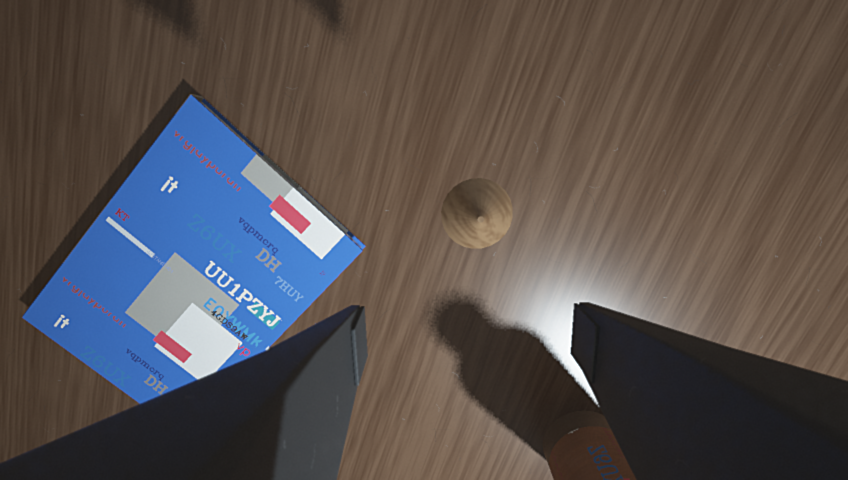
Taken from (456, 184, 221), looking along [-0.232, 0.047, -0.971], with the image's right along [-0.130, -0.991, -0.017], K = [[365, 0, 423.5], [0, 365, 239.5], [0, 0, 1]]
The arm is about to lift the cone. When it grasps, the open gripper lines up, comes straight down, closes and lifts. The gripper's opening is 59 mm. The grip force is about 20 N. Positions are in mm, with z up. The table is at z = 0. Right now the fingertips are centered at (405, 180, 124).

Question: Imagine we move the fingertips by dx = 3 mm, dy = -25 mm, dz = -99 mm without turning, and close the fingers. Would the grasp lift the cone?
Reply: No.
